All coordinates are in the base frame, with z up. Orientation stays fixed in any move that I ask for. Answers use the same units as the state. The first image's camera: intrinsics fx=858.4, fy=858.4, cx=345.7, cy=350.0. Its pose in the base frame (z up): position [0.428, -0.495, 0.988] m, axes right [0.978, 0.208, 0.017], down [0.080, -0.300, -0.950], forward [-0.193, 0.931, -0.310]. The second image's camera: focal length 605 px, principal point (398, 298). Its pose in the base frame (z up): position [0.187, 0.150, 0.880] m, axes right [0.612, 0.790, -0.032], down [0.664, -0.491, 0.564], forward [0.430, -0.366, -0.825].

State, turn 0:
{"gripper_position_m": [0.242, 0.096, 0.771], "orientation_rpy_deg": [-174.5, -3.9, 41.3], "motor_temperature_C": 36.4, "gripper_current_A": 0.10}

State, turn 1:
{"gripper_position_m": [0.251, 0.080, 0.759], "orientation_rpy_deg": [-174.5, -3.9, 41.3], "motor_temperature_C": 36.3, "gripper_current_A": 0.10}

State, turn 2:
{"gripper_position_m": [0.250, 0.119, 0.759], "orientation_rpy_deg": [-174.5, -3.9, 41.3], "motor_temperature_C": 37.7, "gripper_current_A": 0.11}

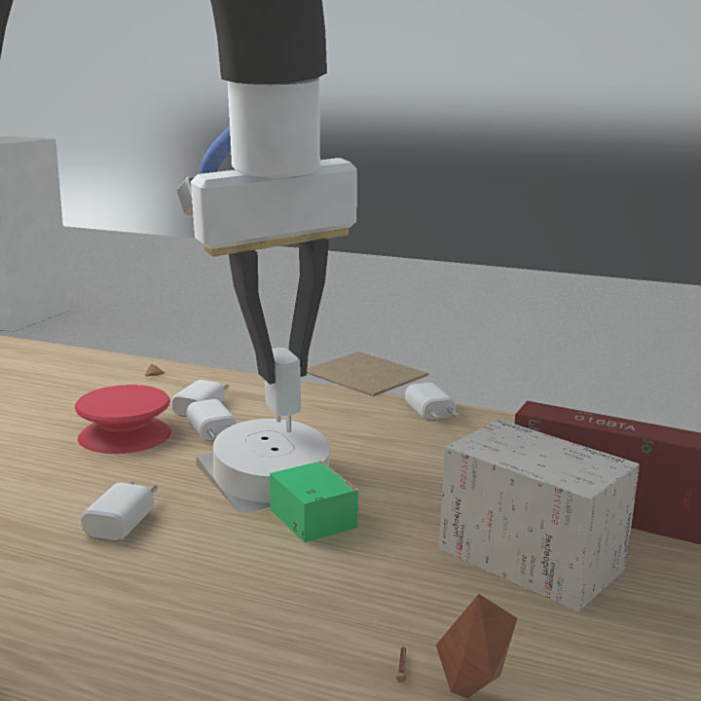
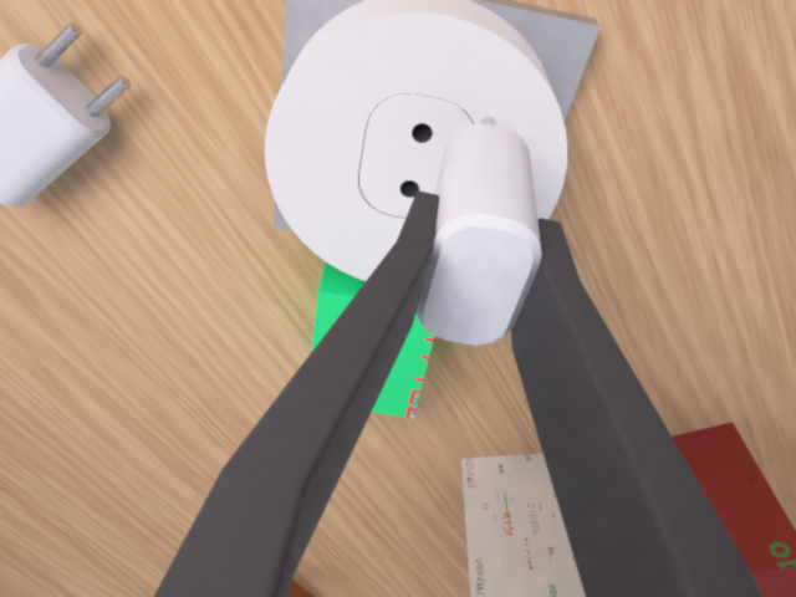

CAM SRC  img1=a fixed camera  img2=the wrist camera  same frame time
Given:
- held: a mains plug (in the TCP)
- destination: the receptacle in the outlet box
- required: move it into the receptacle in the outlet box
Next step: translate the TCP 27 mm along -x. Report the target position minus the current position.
[-0.027, 0.000, 0.000]

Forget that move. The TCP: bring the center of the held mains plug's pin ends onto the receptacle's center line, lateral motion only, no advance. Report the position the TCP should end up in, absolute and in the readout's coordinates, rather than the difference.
[0.244, 0.100, 0.758]

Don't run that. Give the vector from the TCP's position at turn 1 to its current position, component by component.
[-0.001, 0.039, 0.000]
